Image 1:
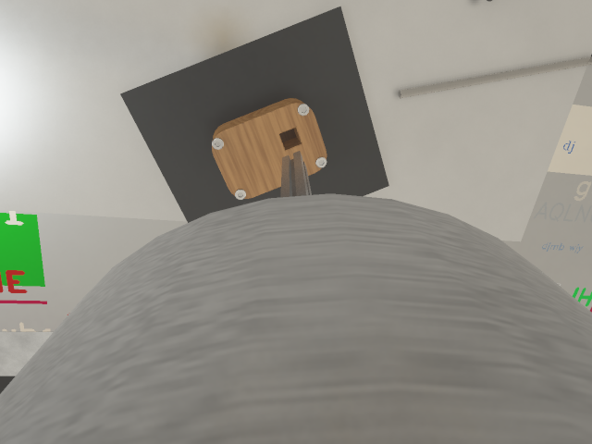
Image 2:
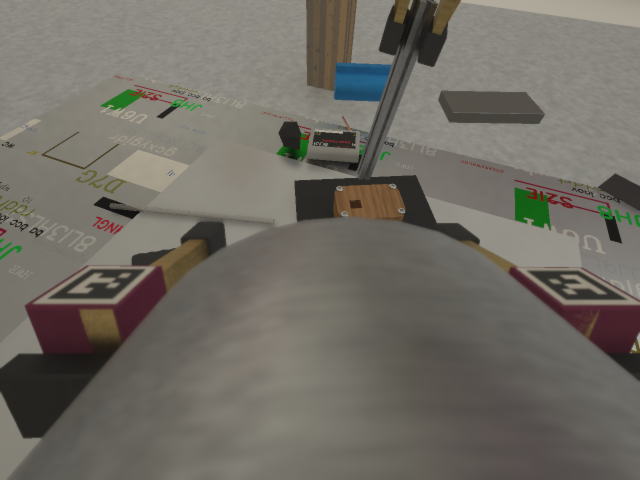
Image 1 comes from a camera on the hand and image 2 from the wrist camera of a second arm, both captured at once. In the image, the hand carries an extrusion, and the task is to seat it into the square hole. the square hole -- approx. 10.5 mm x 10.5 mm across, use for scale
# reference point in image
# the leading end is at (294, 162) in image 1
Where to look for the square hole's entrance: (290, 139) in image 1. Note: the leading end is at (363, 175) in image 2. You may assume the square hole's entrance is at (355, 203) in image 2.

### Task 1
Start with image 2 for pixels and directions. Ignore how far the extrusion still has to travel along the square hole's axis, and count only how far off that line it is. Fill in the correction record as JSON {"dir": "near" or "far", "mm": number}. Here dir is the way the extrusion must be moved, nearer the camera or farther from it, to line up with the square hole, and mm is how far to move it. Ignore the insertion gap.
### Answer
{"dir": "near", "mm": 6.1}
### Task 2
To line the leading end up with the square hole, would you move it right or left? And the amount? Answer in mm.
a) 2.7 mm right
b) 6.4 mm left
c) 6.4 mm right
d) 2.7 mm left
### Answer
d
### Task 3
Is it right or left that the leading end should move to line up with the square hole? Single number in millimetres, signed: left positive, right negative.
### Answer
+2.7
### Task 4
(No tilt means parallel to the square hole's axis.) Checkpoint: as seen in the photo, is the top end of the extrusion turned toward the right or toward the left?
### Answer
right
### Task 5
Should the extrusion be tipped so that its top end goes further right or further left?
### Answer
left
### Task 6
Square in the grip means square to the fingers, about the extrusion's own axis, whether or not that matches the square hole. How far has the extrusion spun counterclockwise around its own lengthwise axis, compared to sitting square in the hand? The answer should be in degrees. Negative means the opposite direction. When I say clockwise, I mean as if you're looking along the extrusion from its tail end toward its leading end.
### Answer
+22
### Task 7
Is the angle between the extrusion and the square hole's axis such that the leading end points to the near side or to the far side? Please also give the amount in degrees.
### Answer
far side, 3°
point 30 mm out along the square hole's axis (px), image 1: (298, 151)
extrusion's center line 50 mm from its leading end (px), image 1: (296, 190)
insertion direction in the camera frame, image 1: [-0.15, -0.39, 0.91]
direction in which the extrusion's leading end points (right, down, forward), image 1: [-0.01, -0.36, 0.93]
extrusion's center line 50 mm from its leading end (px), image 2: (380, 126)
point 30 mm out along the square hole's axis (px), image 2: (359, 179)
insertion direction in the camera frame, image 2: [-0.03, 0.62, 0.78]
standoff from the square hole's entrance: 29.5 mm
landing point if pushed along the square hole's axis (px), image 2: (359, 199)
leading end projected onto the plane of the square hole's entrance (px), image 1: (286, 149)
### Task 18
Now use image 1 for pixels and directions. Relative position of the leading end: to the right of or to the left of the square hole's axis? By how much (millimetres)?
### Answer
left, 2.3 mm
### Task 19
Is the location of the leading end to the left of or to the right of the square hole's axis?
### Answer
left
